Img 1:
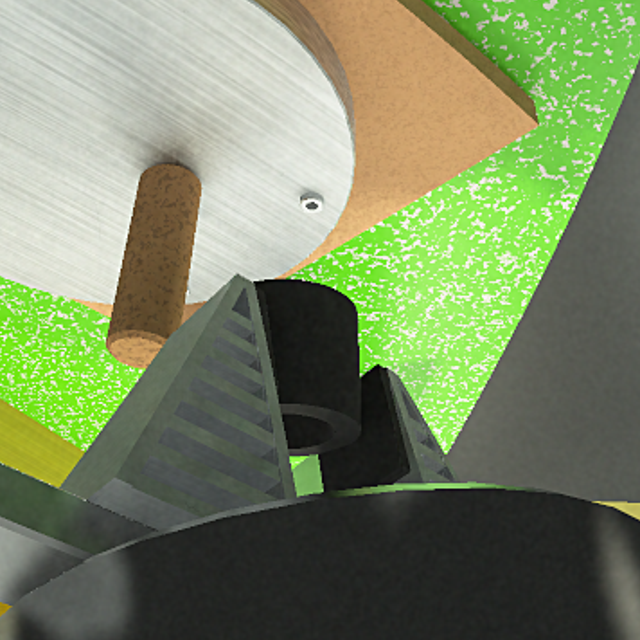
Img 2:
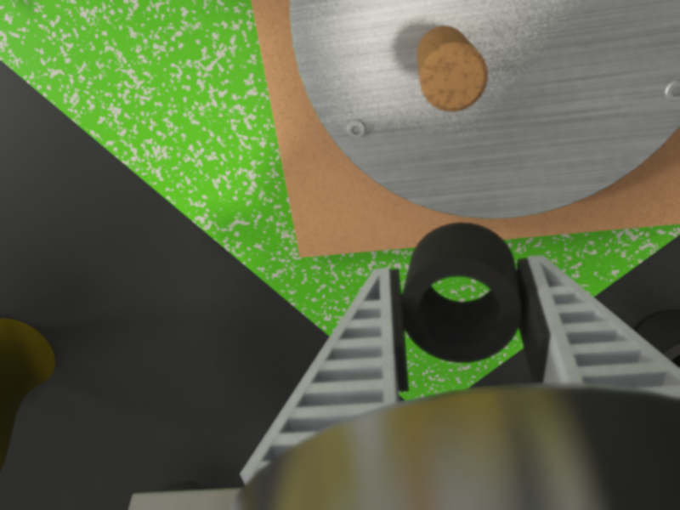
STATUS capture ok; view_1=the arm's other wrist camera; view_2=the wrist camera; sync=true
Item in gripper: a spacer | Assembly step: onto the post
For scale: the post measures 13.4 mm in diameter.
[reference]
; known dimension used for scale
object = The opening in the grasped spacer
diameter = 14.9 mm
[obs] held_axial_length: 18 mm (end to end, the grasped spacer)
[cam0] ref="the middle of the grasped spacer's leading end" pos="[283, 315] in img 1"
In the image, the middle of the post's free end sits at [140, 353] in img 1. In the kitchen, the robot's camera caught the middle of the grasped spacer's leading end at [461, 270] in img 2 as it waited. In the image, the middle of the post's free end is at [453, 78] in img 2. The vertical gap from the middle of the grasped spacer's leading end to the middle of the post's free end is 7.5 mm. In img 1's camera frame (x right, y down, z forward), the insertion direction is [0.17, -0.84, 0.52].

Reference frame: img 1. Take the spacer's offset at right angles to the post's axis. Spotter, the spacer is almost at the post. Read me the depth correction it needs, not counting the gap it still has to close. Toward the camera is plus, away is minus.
-31.4 mm
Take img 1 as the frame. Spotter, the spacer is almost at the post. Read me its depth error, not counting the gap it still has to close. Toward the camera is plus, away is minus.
+31.4 mm
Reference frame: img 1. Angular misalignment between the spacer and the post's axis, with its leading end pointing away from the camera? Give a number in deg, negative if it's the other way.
-5
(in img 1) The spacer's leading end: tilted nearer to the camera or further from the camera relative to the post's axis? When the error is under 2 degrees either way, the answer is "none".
nearer
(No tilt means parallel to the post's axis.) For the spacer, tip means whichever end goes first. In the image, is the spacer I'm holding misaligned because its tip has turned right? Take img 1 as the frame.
No
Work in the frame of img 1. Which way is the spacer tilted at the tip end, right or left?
Left
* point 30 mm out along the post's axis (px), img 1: [112, 506]
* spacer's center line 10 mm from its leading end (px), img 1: [282, 377]
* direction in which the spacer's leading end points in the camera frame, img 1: [0.09, -0.89, 0.46]
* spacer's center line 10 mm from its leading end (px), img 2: [460, 292]
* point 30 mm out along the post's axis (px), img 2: [467, 110]
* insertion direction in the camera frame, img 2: [0.10, -0.43, 0.90]
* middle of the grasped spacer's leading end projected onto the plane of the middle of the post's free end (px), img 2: [458, 255]
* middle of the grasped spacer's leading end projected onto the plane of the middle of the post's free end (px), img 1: [286, 273]
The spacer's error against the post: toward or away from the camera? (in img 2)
Away
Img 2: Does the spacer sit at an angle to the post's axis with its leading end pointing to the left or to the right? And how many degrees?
6 degrees right
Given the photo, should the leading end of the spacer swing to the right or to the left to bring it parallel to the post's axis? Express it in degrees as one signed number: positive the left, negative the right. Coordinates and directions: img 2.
6
